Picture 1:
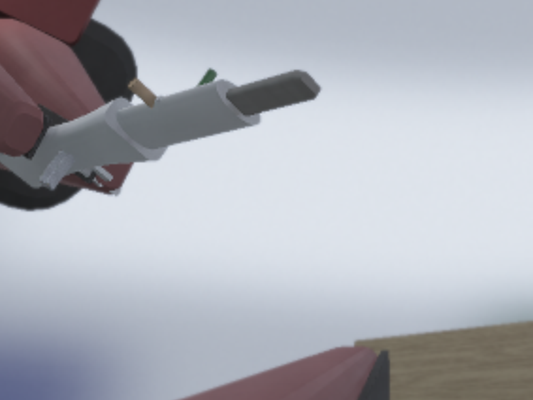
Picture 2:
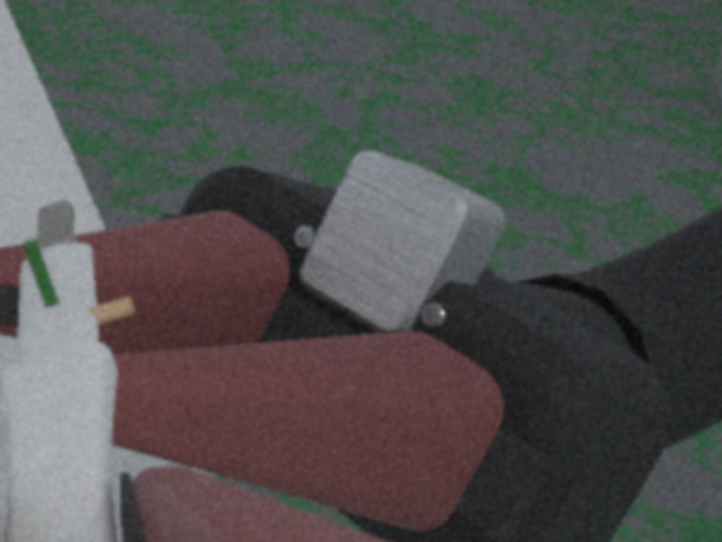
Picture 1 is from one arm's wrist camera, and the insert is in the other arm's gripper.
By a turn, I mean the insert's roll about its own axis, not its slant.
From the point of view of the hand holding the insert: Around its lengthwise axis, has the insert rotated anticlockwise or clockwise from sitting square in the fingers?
Anticlockwise

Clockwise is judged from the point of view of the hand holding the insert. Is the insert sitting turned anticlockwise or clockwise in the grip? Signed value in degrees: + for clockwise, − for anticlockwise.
-17

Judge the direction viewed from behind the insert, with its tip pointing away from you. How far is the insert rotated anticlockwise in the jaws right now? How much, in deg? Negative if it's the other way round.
17

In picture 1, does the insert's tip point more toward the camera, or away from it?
Toward
